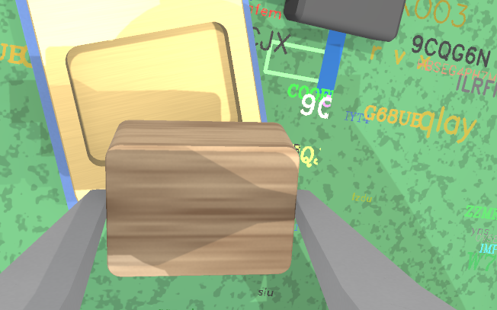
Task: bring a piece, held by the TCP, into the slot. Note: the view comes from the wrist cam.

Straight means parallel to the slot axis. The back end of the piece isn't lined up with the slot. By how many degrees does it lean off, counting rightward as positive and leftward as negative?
-8°
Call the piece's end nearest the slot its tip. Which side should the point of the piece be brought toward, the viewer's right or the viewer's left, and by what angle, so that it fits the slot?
The viewer's left, 8°
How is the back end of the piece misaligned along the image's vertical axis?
Tilted down
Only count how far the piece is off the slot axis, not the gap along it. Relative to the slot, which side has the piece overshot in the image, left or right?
Right
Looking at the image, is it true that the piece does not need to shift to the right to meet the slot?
Yes
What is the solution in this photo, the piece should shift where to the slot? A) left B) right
A
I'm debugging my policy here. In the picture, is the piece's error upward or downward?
Downward
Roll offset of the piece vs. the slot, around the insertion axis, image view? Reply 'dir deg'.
cw 11
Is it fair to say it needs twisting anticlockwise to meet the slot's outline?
Yes
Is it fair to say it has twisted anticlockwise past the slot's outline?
No
